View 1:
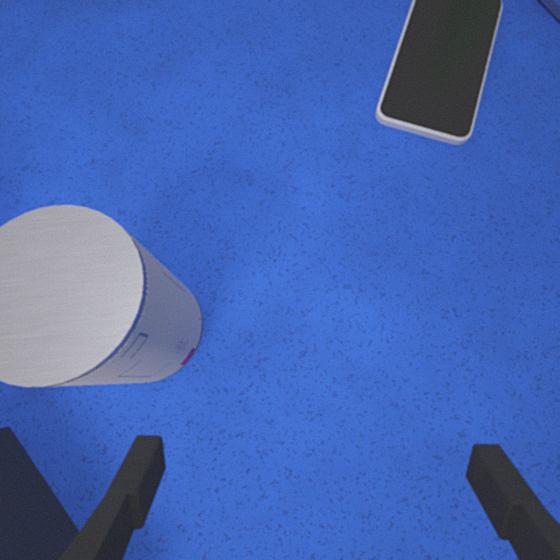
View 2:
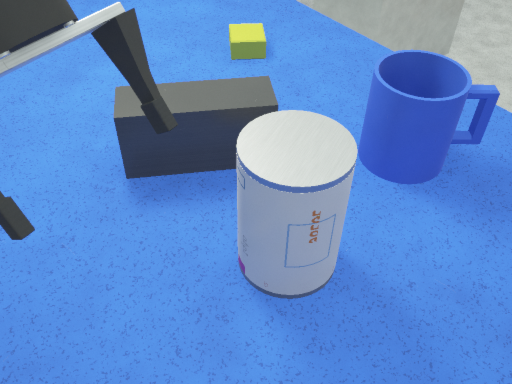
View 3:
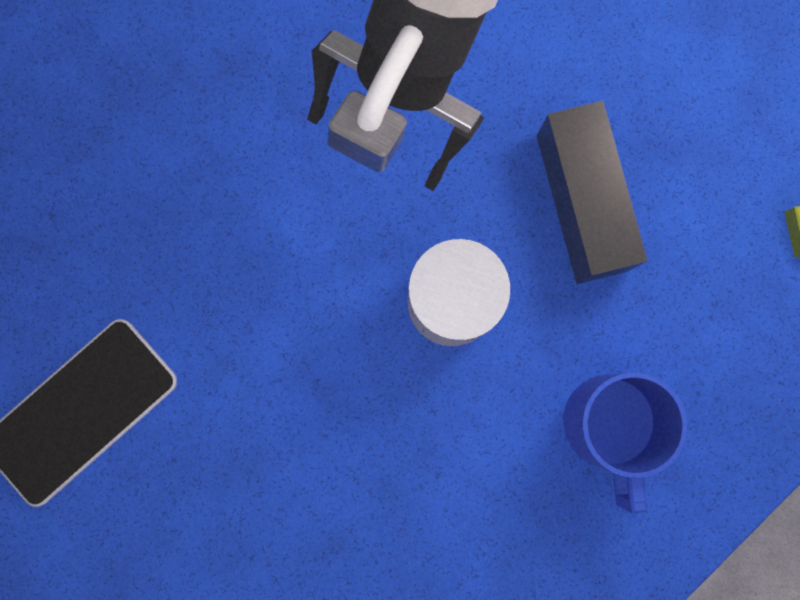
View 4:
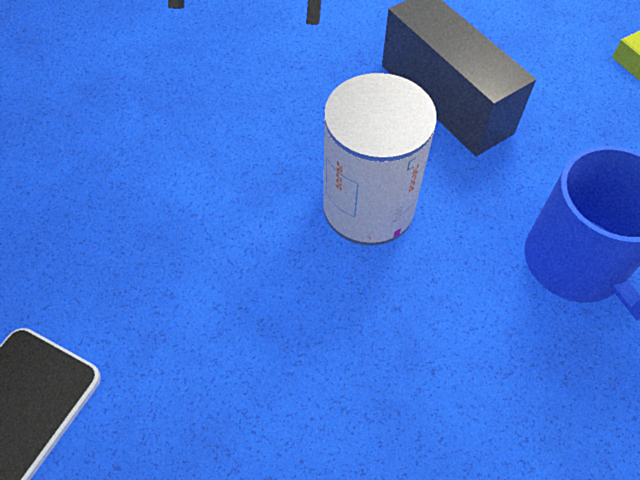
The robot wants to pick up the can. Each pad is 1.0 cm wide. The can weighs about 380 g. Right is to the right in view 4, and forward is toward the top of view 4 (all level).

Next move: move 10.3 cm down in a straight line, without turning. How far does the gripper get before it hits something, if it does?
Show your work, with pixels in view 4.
Path of the gripper's tip: (243, 15) to (256, 117)
Height above the table: 13.1 cm to 2.8 cm
Nothing is in the way.
Answer: All the way
